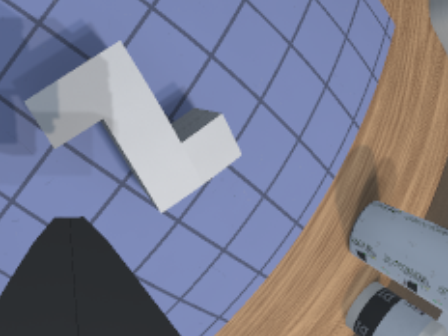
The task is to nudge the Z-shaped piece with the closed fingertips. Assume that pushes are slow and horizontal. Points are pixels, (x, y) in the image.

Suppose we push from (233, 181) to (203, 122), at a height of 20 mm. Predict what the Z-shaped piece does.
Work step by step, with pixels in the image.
In the image, it goes mostly up.
The center of mass is at (134, 126).
The push's line passes right of the center of mass.
Pushing up, right of the center of mass, turns it counterclockwise.
Answer: It slides, and turns counterclockwise by about 20° (seen from above).
